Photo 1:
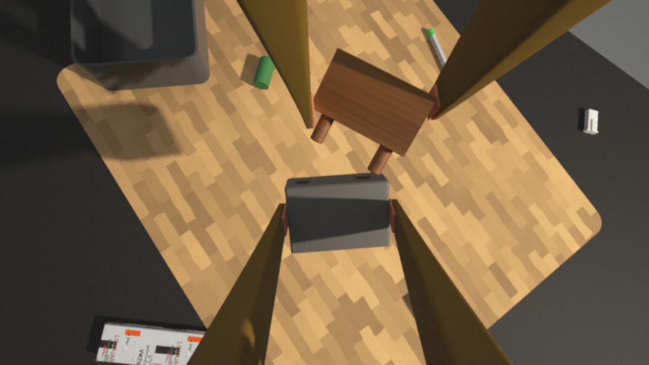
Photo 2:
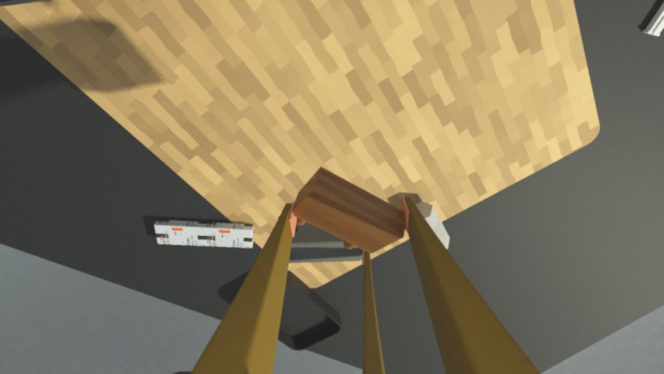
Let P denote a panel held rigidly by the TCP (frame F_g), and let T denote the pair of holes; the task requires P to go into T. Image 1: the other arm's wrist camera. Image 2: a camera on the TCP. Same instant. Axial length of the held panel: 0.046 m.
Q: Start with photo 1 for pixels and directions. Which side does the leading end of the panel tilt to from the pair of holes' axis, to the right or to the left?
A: left
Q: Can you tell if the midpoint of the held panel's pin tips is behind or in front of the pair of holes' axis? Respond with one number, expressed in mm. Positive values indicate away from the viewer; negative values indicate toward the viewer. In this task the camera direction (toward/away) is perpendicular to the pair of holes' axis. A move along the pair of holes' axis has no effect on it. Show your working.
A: Photo 1: leading end at (344, 156), pair of holes at (332, 179)
Photo 2: leading end at (324, 232), pair of holes at (316, 227)
Let g be the gap along the axis, d the offset away from photo 1's camera, and s the offset to the right in photo 1
s ≈ 6.9 mm
In photo 1 it looks 11.8 mm out along the axis: 0.97 g + 0.26 d - 0.01 s = 11.8
In photo 2 it looks -3.6 mm out along the axis: 0.41 g + 0.86 d - 0.29 s = -3.6
Solving: g = 14.6 mm, d = -8.8 mm
Final answer: -8.8
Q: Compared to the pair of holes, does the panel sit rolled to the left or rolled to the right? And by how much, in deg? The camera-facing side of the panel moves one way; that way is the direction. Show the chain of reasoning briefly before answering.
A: Across its leading end, its midline runs from (310, 137) to (379, 175)
Matched to the pair of holes, that would run from (308, 139) to (378, 173)
So it's rolled about 16° to the left
Final answer: left, 16°
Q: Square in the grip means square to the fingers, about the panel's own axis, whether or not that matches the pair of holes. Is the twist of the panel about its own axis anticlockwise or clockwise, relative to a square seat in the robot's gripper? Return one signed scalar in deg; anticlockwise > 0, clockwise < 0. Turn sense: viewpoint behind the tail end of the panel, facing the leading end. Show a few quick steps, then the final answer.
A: Across its leading end, its midline runs from (310, 137) to (379, 175)
Square in the fingers, that would run from (308, 139) to (378, 172)
So it's rolled about 18° clockwise
Final answer: -18
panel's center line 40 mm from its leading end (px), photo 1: (381, 86)
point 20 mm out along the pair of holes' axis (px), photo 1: (330, 144)
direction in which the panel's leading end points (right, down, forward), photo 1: [-0.45, 0.86, 0.25]
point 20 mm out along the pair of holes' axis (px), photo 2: (313, 214)
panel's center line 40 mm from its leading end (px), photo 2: (357, 206)
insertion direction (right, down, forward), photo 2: [0.07, 0.51, 0.86]
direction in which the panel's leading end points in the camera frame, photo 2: [-0.45, 0.43, 0.78]
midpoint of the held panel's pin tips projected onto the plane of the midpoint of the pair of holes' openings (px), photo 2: (326, 240)
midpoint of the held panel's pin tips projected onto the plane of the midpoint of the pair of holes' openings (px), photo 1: (345, 182)
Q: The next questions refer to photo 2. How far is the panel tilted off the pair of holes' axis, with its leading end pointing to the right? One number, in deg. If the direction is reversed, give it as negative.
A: -29
